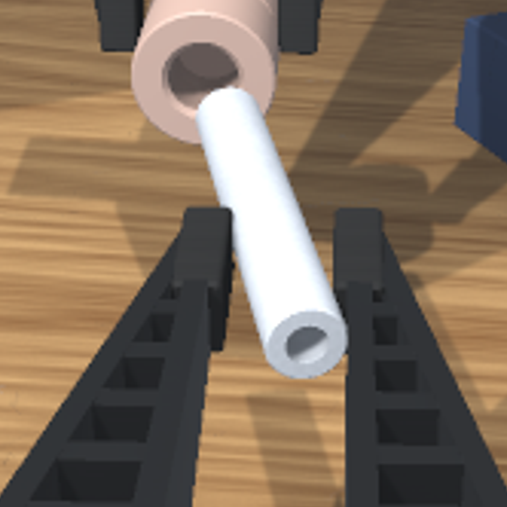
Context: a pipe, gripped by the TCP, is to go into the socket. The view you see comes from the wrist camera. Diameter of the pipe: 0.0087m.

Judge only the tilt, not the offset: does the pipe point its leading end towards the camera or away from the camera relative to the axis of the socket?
Away
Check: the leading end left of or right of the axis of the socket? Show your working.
Leading end at (228, 118), socket at (203, 81)
Gap along the axis ≈ 9.3 mm
Pushed straight in, it lands at (233, 89)
Its miss has a component of 31.0 px right
Scale that way ≈ 7.28 px/mm
Offset = 31.0 / 7.28 = 4.3 mm
=> Right
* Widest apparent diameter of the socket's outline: 72 px
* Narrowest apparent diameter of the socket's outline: 65 px
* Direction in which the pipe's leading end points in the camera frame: [-0.20, -0.49, 0.85]
